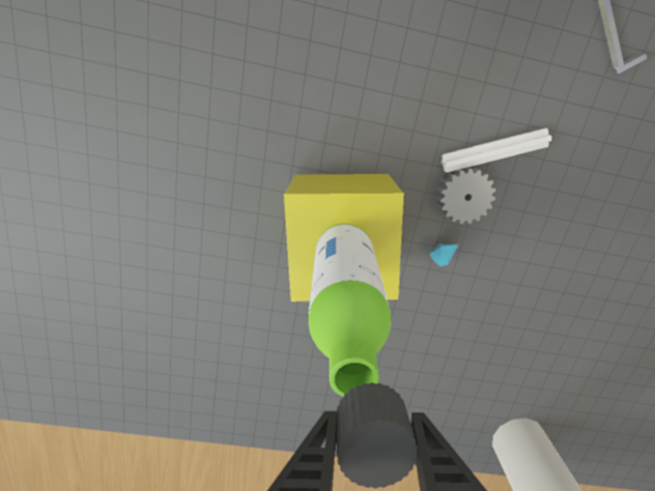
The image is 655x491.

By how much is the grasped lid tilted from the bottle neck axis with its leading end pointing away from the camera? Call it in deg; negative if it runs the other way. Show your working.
If it were straight, the grasped lid would be seen about 43° from end-on
It's seen about 36° from end-on
Its back end leans 43 - 36 = 7° closer to the camera, so its leading end points farther from the camera
=> +7

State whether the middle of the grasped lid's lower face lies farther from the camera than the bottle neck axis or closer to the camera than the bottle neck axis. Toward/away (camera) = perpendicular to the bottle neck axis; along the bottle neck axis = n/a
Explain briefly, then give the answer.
Leading end at (371, 413), bottle neck at (354, 379)
Gap along the axis ≈ 11.6 mm
Pushed straight on, it lands at (368, 389)
Its miss has a component of 11.2 px farther from the camera
Scale that way ≈ 2.36 px/mm
Offset = 11.2 / 2.36 = 4.7 mm
=> farther

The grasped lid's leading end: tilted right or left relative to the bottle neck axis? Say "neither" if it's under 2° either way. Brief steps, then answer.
Leading end at (371, 413)
10 mm back along its center line: (374, 434)
If it were straight, that would be at (374, 438)
The difference has a component of 0.5 px right
At about 3.41 px/mm, that's 0.5 / 3.41 = 0.1 mm
Its back end leans asin(0.1 / 10) = 1° that way, so its leading end points left
=> neither

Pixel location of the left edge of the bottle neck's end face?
(329, 381)

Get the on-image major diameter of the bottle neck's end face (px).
50 px

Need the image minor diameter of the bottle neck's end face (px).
40 px
